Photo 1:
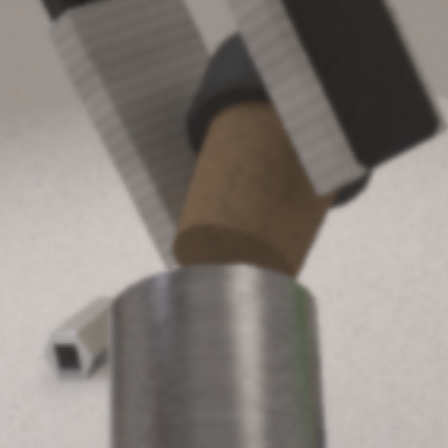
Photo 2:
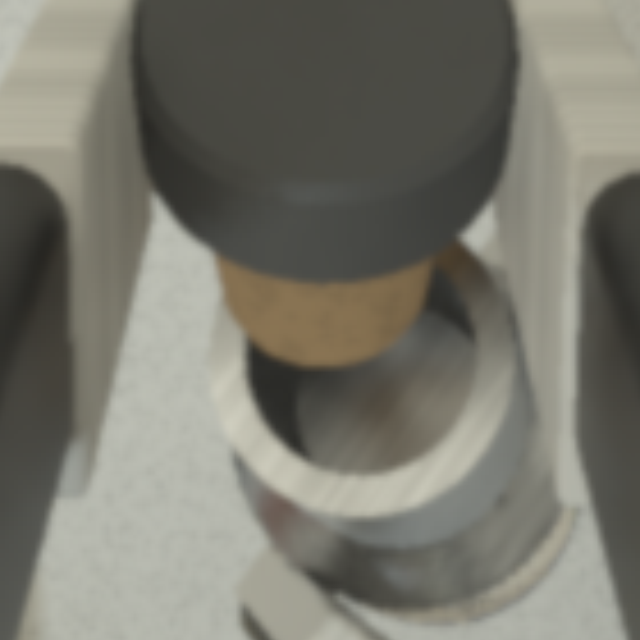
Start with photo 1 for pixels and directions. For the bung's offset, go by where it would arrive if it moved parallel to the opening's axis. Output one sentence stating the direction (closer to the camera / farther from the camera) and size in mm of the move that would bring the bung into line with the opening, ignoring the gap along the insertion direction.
Move it 5 mm closer to the camera.
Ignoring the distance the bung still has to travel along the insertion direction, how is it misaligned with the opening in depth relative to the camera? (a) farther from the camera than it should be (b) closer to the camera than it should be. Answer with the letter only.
a
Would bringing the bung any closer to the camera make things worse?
No
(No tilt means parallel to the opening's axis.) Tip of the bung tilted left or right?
Left
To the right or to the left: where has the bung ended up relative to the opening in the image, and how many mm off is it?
To the right, 3 mm
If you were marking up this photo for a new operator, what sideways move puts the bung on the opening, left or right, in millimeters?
Left, 3 mm
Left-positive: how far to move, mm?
3 mm
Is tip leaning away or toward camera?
toward
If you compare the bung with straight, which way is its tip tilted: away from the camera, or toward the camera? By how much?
Toward the camera, 6 degrees
